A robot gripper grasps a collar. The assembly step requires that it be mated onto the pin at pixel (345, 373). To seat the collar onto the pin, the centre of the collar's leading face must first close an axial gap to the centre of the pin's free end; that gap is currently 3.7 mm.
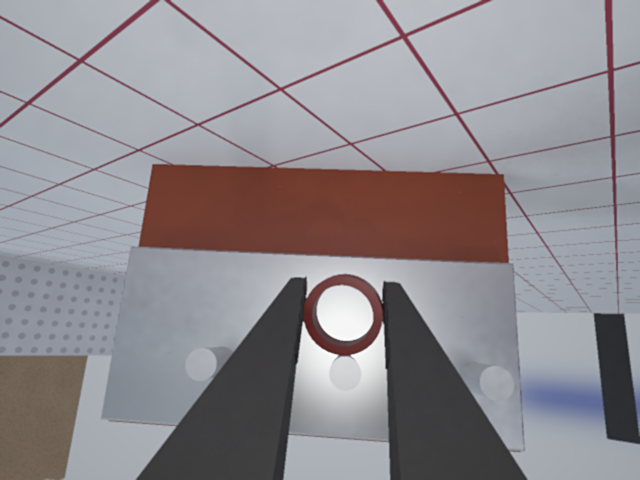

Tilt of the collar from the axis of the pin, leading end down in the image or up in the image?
Up
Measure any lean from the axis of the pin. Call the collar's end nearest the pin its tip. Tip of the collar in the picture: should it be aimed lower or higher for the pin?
lower
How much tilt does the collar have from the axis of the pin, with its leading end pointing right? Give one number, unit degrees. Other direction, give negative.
8
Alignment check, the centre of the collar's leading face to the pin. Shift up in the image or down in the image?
Down
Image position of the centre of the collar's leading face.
(345, 311)
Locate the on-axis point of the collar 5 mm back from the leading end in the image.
(343, 314)
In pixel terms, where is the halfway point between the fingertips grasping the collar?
(344, 284)
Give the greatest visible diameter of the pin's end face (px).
34 px
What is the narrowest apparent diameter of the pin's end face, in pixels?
32 px
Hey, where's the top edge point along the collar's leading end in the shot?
(343, 273)
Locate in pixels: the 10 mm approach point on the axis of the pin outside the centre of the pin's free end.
(345, 376)
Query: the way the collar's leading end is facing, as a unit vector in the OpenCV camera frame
[0.19, -0.01, 0.98]
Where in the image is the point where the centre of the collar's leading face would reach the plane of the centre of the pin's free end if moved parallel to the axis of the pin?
(345, 312)
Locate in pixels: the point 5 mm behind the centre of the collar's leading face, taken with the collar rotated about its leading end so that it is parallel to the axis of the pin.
(345, 310)
